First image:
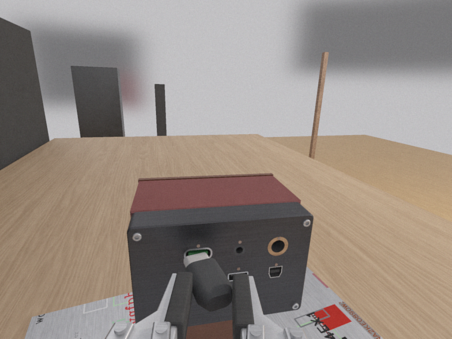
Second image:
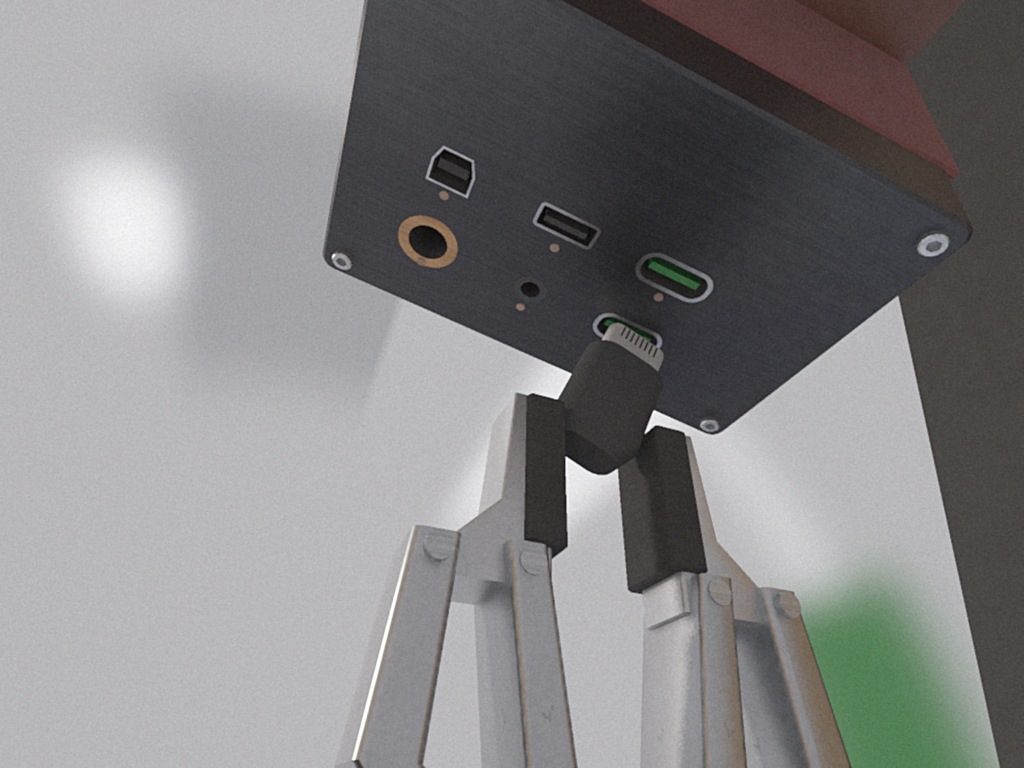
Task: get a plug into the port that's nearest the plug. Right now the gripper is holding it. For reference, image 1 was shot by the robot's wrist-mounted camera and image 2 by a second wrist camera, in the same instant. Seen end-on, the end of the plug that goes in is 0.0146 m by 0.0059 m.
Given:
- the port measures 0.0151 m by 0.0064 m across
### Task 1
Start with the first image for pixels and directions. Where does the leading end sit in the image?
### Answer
(195, 258)

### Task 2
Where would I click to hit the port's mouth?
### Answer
(198, 254)

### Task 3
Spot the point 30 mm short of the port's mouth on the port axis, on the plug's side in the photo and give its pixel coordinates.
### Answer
(204, 290)

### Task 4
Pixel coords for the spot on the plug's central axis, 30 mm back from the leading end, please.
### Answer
(214, 293)

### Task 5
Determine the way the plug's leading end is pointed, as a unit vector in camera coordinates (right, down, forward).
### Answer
[-0.42, -0.29, 0.86]

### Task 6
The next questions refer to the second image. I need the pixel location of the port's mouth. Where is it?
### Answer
(627, 334)

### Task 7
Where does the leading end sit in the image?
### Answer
(635, 343)

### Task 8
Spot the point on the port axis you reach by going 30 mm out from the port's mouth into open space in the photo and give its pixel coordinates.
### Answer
(613, 434)

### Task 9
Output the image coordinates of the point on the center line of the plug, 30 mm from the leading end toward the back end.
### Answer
(594, 430)

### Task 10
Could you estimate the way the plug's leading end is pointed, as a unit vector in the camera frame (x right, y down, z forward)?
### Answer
[0.41, -0.63, 0.65]

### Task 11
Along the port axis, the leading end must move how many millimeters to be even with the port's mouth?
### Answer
3 mm

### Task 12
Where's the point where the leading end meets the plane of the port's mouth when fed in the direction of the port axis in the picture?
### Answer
(636, 336)

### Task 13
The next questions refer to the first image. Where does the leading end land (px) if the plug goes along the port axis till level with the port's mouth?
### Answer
(194, 255)

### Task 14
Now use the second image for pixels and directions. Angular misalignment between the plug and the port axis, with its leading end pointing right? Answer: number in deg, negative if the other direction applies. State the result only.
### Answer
12

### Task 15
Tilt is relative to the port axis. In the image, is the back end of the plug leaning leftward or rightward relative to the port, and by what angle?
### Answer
Leftward, 12°

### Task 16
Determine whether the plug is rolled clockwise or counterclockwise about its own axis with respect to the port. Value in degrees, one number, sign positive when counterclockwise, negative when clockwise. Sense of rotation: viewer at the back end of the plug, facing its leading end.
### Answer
-1

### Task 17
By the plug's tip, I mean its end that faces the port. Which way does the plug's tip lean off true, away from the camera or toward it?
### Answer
Away

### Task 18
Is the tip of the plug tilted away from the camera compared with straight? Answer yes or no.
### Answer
yes

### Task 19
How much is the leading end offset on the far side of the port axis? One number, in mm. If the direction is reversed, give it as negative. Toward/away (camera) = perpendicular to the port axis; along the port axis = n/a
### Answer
0
